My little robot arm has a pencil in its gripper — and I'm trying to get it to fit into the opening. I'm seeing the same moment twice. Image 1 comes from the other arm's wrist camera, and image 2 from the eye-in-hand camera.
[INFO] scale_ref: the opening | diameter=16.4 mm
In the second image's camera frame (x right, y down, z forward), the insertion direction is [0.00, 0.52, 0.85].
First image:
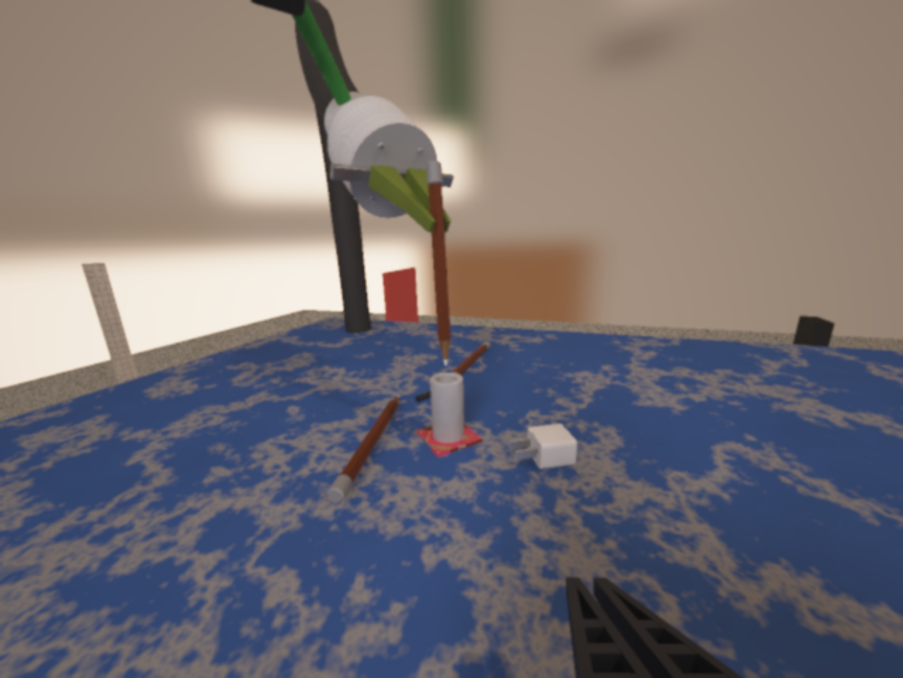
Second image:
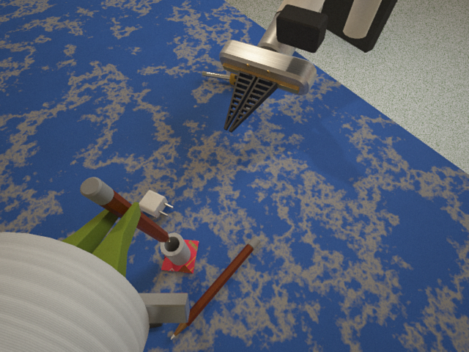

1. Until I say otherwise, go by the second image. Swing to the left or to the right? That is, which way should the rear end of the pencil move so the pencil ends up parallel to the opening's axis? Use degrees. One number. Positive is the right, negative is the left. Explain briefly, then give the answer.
Lower end at (169, 241)
50 mm back along its center line: (153, 230)
If it were straight, that would be at (156, 225)
The difference has a component of 1.9 px to the left
At about 1.15 px/mm, that's 1.9 / 1.15 = 1.7 mm
Its rear end leans asin(1.7 / 50) = 2° that way, so its lower end points to the right
=> 2
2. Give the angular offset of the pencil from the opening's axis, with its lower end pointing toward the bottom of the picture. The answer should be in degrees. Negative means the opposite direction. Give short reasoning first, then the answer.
Lower end at (169, 241)
50 mm back along its center line: (153, 230)
If it were straight, that would be at (156, 225)
The difference has a component of 5.2 px toward the bottom of the picture
At about 1.13 px/mm, that's 5.2 / 1.13 = 4.6 mm
Its rear end leans asin(4.6 / 50) = 5° that way, so its lower end points toward the top of the picture
=> -5
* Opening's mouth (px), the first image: (446, 378)
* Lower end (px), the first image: (446, 365)
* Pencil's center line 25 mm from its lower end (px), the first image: (444, 333)
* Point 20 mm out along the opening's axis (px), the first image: (445, 353)
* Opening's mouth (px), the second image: (171, 244)
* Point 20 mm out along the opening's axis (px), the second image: (167, 238)
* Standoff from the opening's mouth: 10.4 mm
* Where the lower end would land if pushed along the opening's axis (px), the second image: (171, 244)
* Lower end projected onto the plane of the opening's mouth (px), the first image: (446, 378)
